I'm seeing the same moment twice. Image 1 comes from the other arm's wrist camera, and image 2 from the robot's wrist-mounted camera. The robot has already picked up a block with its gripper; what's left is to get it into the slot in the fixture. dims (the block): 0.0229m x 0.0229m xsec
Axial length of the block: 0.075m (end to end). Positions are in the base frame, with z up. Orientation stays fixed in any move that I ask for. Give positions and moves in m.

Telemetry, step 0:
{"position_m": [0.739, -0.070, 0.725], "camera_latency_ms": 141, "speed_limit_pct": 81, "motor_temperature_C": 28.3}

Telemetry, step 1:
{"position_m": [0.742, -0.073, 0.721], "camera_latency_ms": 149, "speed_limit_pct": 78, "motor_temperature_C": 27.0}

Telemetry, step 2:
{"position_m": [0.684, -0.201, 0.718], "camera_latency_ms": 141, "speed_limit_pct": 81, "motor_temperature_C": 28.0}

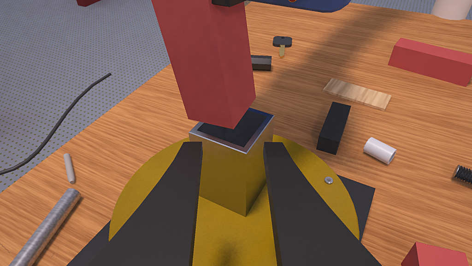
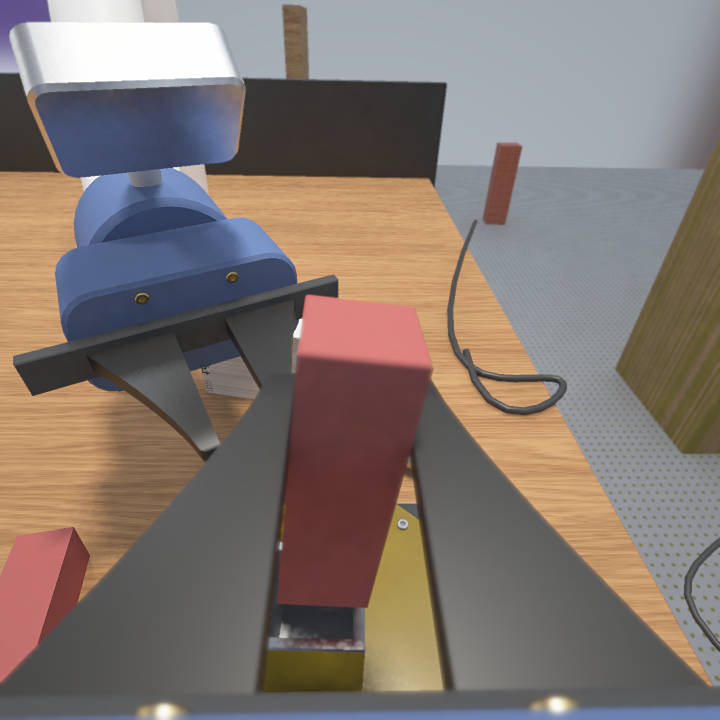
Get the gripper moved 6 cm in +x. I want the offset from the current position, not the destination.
[0.060, 0.000, 0.000]
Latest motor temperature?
28.0 C
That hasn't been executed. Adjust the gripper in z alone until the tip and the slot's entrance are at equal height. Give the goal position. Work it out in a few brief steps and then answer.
Now at [0.684, -0.201, 0.718]
Move by [0.000, 0.000, -0.009]
x: 0.684 + 0.000 = 0.684
y: -0.201 + 0.000 = -0.201
z: 0.718 - 0.009 = 0.709
So: [0.684, -0.201, 0.709]
